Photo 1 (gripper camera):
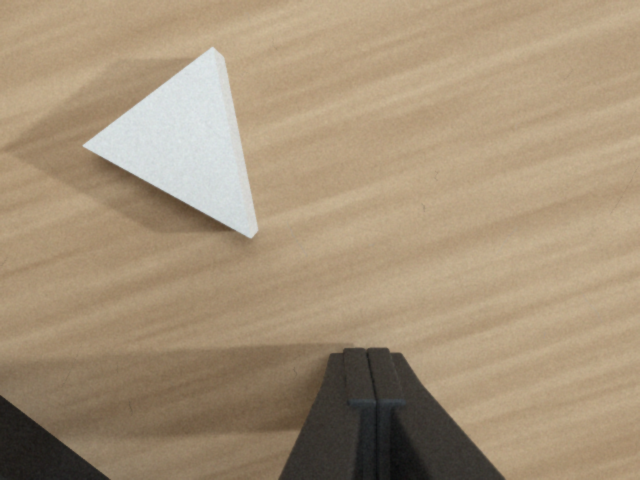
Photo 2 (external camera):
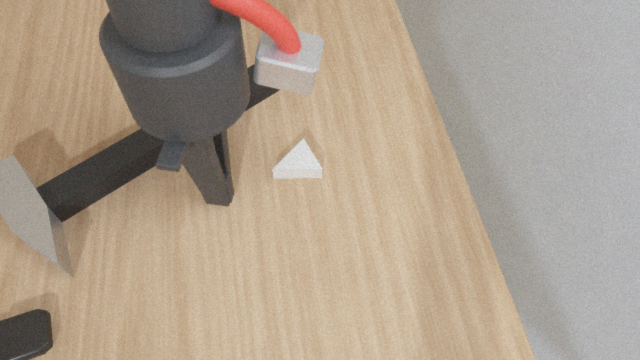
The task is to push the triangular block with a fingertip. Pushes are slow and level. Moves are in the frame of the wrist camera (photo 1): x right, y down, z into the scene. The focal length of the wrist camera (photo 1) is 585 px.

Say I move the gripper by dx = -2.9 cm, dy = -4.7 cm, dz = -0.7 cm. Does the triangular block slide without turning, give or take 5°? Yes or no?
Yes

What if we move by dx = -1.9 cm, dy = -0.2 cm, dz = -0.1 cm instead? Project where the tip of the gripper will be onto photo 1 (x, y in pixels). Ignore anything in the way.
[292, 385]
